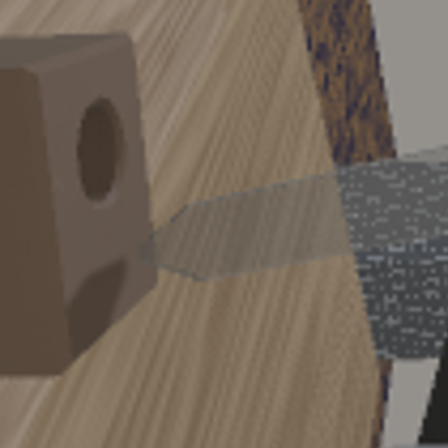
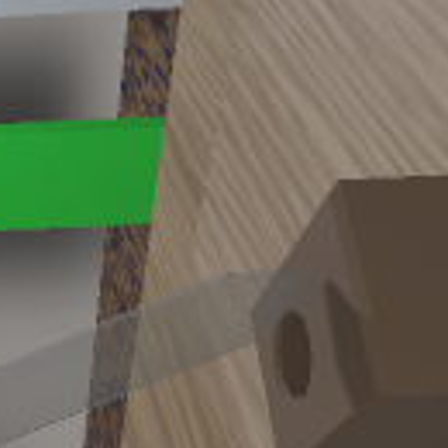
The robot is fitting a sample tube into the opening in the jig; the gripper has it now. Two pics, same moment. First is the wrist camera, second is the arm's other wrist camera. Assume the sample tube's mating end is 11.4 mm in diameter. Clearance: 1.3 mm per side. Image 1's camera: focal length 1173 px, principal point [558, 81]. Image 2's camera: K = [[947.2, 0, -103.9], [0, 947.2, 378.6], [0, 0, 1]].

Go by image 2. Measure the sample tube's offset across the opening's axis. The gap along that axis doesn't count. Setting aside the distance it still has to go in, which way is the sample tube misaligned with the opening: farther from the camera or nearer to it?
Nearer
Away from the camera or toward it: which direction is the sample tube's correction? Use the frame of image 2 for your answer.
Away from the camera.
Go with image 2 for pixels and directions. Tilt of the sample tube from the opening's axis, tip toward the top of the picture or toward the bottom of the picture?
Up
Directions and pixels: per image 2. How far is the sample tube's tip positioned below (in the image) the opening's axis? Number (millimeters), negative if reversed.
-11.8
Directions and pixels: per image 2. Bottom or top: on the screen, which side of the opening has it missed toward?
top
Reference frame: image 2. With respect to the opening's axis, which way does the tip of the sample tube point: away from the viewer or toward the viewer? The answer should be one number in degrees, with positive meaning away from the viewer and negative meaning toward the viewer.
-6
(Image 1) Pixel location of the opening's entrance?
[102, 153]
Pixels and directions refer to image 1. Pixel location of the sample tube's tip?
[144, 253]
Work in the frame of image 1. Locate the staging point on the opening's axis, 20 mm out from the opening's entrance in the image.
[244, 148]
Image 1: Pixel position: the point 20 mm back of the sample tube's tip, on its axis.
[257, 229]
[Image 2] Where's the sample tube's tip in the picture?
[307, 279]
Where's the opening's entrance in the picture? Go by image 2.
[291, 356]
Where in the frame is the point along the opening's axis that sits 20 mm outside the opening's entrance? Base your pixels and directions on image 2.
[166, 361]
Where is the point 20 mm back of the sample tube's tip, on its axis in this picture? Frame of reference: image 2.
[178, 332]
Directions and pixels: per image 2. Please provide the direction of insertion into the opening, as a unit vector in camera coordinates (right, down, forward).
[1.00, -0.04, -0.03]
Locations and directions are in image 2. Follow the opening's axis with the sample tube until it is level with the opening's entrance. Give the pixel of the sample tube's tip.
[322, 278]
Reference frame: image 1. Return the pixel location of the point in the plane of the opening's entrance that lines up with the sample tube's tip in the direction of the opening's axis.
[129, 254]
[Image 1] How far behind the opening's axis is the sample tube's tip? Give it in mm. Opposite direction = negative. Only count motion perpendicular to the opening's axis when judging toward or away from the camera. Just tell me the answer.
9.3
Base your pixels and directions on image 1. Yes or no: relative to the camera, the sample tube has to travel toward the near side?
Yes
